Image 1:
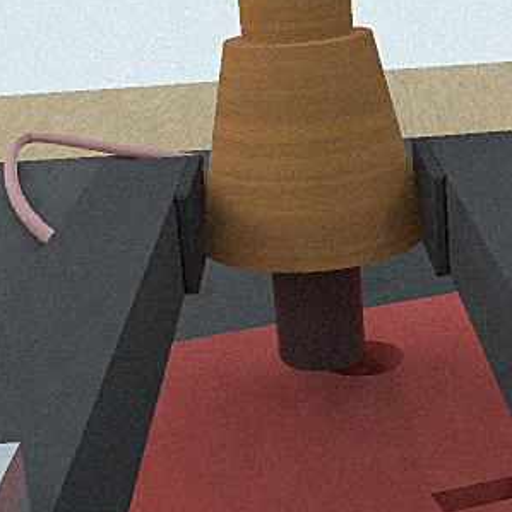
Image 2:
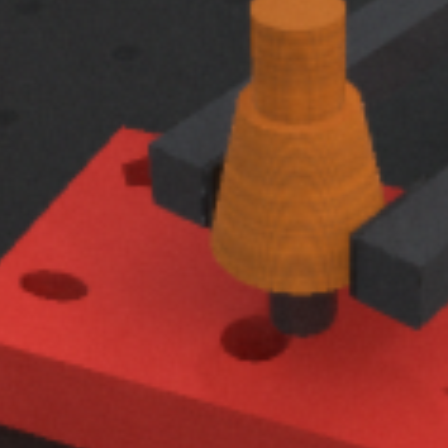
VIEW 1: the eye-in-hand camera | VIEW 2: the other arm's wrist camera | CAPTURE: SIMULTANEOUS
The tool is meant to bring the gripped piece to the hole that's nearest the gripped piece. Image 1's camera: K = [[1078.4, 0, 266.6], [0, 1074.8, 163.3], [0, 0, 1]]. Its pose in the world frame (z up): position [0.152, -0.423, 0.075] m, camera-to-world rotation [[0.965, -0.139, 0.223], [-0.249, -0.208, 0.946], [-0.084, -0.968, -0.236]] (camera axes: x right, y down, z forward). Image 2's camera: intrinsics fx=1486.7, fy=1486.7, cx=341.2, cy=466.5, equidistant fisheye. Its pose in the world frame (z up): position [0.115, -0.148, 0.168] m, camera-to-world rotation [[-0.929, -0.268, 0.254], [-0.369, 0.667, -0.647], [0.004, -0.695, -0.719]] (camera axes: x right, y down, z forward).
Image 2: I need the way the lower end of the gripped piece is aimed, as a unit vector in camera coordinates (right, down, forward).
[0.00, 0.69, 0.72]

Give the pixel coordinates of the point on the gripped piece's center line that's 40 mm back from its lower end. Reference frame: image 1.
(296, 22)

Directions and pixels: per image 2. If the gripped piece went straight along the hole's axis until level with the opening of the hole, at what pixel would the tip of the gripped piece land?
(302, 332)

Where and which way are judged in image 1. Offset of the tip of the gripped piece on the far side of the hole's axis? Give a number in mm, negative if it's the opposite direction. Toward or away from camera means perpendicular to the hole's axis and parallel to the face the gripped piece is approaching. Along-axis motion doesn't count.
-5.6

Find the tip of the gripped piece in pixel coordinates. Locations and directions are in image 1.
(322, 353)

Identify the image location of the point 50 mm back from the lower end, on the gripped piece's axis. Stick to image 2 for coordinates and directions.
(298, 26)

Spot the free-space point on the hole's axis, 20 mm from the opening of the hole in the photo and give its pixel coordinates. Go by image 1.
(351, 205)

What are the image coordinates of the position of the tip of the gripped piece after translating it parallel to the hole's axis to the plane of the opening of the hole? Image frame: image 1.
(324, 379)

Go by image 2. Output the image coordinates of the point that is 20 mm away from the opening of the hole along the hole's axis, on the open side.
(250, 233)

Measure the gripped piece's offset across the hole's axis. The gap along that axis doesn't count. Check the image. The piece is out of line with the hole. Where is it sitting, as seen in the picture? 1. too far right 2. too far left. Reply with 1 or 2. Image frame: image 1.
2

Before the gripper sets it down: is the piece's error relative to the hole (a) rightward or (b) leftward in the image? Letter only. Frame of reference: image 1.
b

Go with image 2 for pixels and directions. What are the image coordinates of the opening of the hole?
(255, 338)

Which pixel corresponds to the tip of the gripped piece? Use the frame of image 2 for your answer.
(302, 315)

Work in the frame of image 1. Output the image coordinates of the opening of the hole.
(361, 357)

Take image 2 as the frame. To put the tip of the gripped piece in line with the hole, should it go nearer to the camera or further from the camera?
nearer

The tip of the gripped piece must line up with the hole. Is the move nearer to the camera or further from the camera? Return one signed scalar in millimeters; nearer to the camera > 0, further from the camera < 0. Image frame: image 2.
+1.1

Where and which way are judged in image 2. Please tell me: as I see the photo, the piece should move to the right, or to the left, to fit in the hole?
To the left
